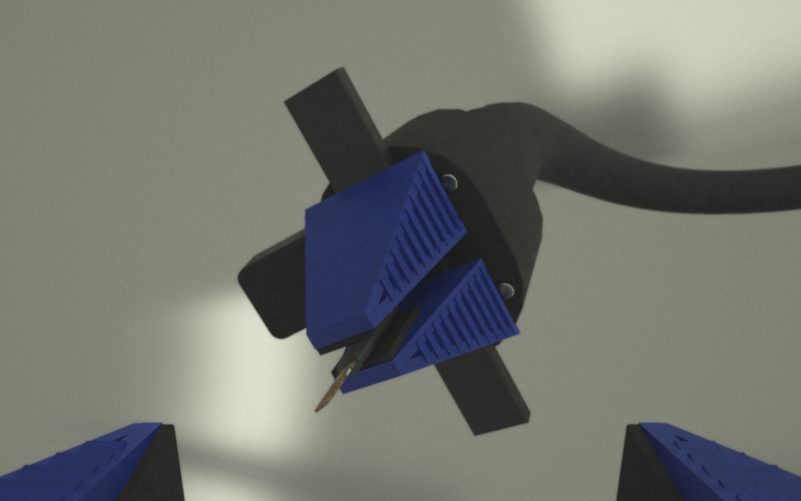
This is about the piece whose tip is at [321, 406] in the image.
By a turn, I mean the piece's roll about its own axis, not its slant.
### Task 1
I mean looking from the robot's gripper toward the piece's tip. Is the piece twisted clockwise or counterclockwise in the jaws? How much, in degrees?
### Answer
clockwise, 17 degrees
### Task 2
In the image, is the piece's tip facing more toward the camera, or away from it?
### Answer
toward
